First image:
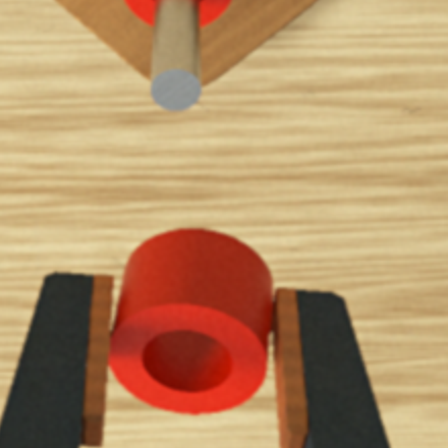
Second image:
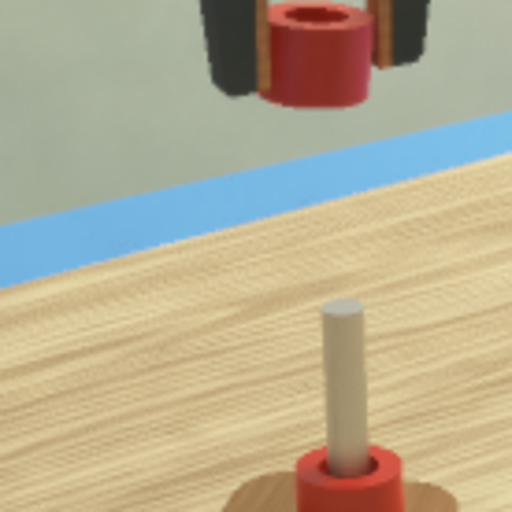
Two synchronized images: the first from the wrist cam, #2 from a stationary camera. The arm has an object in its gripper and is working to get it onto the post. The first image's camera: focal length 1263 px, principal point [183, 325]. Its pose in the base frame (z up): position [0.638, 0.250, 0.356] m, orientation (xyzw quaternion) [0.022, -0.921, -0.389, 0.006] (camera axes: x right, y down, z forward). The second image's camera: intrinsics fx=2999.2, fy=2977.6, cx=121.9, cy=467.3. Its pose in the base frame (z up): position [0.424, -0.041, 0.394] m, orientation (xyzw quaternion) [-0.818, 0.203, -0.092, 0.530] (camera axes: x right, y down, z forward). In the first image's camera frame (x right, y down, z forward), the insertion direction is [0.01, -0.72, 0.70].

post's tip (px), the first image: [175, 90]
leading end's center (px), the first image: [198, 283]
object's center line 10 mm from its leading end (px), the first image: [189, 345]
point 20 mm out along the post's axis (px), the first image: [174, 185]
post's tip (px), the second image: [342, 306]
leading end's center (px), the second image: [311, 94]
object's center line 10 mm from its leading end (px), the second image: [315, 31]
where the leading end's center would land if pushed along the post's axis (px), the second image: [320, 307]
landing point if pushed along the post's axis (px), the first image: [198, 101]
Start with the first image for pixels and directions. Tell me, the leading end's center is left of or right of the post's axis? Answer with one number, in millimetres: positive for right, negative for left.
+3.0
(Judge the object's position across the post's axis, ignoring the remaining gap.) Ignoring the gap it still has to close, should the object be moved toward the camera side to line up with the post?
Yes
